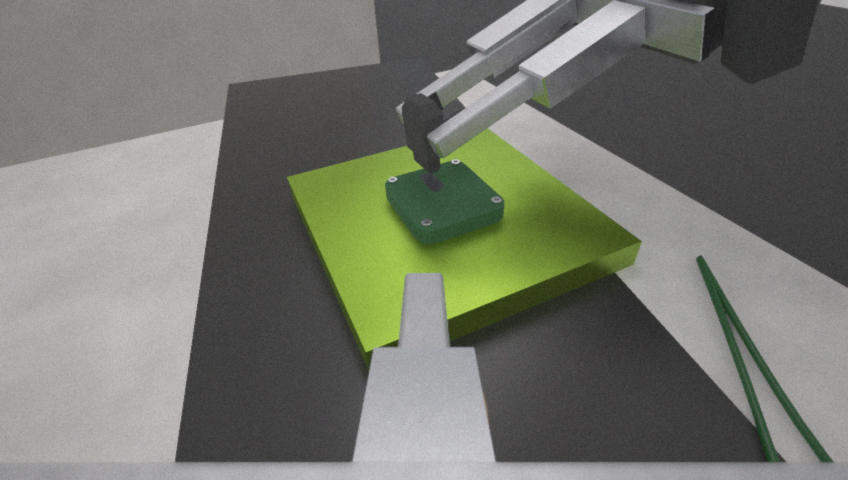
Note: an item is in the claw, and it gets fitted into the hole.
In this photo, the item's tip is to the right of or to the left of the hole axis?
left
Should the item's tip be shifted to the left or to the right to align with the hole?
right
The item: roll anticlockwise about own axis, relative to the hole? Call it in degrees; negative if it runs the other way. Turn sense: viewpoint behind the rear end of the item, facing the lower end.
1
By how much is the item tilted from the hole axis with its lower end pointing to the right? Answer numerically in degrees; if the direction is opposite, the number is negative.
4
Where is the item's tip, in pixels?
(428, 164)
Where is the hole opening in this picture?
(432, 182)
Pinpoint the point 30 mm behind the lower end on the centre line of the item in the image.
(422, 114)
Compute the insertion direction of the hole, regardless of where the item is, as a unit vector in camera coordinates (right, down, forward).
[0.04, 0.77, 0.64]
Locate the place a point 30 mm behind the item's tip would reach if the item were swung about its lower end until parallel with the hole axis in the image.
(426, 114)
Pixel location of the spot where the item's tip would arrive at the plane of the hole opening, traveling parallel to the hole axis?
(429, 181)
